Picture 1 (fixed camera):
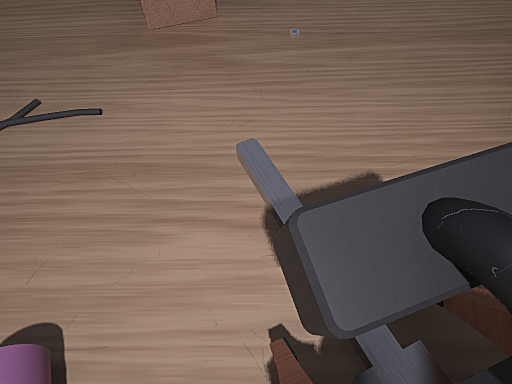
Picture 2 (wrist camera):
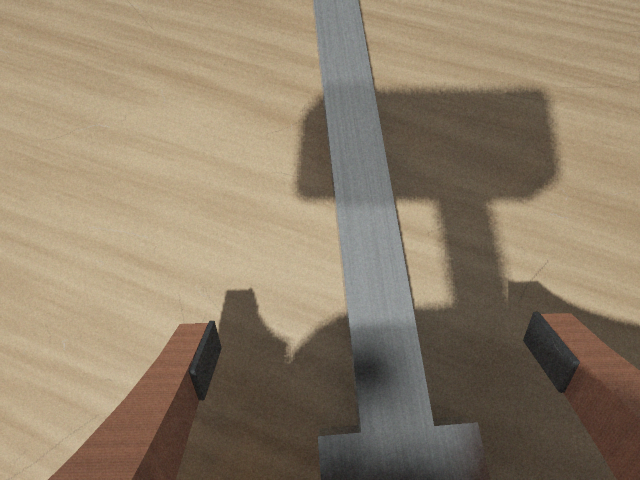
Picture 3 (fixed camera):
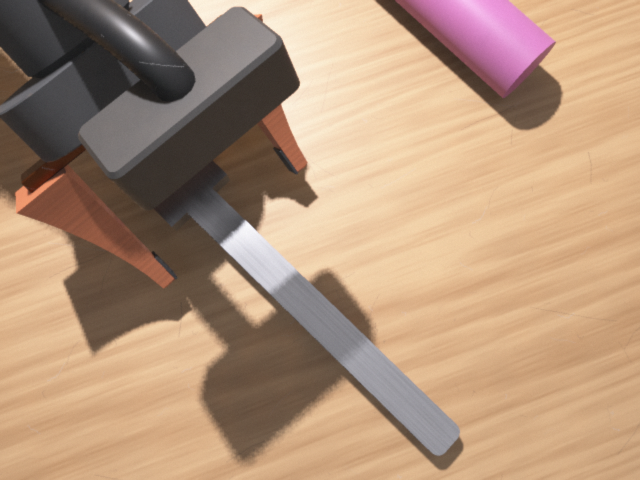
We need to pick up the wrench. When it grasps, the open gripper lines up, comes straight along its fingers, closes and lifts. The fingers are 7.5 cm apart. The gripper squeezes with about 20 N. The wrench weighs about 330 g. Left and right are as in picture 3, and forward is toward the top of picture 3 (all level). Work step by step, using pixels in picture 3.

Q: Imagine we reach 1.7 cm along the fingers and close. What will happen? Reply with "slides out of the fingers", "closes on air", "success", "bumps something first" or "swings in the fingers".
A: Open fingertips: (197, 297) and (310, 197)
Their height above the table: 0.5 cm
Way in: clear.
The fingers overlap it by 1.3 cm from their tips.
Width at the pads: 1.7 cm
Once gripped, the pads press on it head-on.
Weight: about 330 g
Center of mass: (277, 276)
The pads can hold that.
Answer: success
